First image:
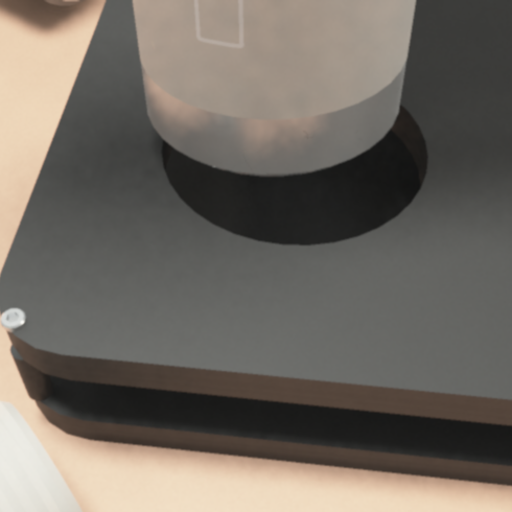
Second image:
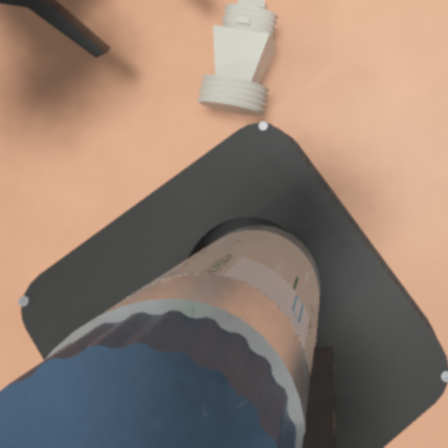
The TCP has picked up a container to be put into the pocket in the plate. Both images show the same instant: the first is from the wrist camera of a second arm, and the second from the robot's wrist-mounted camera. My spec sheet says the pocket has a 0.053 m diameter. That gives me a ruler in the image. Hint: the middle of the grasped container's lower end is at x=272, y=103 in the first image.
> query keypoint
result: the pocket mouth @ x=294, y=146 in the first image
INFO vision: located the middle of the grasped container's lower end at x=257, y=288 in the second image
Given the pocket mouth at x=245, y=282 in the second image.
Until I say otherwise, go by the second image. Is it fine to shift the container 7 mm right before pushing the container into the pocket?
Not yet. That move goes the wrong way. Swing the container's rear end 4° left and 2° toward the top of the picture, pivoting on its leading end. Shift the container 7 mm left. Then push it straight in.
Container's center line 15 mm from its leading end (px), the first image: x=272, y=32
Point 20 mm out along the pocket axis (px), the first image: x=300, y=60
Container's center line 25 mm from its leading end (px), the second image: x=243, y=312
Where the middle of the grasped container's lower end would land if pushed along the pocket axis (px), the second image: x=262, y=283
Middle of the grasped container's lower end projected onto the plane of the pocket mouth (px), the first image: x=270, y=130
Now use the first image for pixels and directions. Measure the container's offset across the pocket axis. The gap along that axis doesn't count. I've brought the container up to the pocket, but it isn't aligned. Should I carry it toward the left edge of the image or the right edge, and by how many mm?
The right edge, 5 mm
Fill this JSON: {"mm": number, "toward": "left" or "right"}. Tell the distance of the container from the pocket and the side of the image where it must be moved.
{"mm": 5, "toward": "right"}
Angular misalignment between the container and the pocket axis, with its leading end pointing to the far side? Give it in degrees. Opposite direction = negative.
-4
